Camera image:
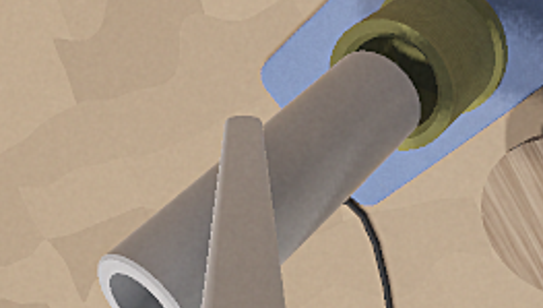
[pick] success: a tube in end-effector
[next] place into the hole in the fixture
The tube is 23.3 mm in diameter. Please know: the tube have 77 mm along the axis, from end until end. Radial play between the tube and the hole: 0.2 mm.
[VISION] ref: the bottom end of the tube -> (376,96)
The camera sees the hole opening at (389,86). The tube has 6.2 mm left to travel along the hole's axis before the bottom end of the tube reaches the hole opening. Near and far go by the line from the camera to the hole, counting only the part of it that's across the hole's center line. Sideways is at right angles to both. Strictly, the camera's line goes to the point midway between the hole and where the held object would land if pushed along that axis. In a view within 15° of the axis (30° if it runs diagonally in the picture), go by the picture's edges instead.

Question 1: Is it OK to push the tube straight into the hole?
Not yet. Tilt the tube's back end 3° toward the top of the picture and 9° to the near side, pivoting on its tip. Then guide it straight in.
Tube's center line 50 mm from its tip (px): (238,223)
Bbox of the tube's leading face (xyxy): [334, 51, 420, 139]
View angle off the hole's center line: 36°
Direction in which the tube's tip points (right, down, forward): [0.63, -0.48, 0.62]
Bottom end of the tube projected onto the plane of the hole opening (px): (388,86)
